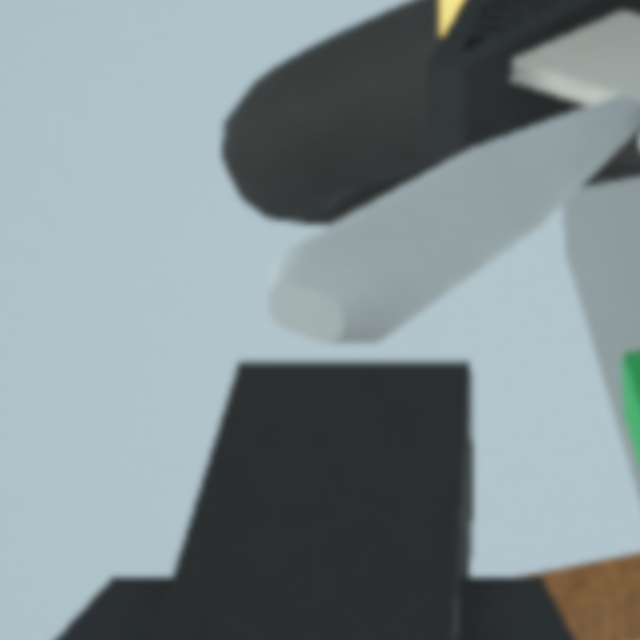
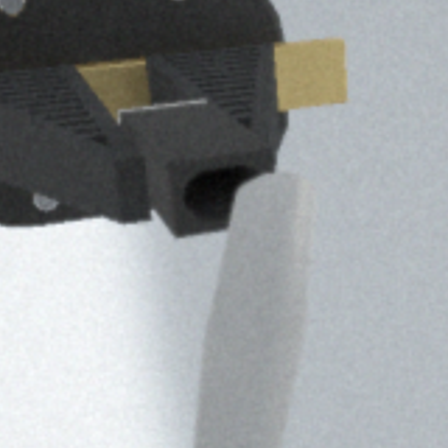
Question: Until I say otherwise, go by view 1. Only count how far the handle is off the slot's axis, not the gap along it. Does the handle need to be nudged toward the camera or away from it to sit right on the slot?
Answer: Away from it
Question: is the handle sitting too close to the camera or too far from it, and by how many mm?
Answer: too close to the camera, 1.7 mm
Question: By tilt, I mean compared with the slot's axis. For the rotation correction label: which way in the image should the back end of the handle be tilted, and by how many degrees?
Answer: Left, 24°
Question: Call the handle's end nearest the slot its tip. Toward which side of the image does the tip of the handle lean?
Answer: Left
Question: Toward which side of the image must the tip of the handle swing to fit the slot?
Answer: Right
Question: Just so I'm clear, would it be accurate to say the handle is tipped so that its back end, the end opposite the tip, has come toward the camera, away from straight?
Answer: No
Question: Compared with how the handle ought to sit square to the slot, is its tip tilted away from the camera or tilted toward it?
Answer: Toward it
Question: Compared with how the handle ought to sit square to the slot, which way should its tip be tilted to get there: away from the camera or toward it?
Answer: Away from the camera
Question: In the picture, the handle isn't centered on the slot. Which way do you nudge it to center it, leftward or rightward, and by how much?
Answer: Rightward, 5.2 mm
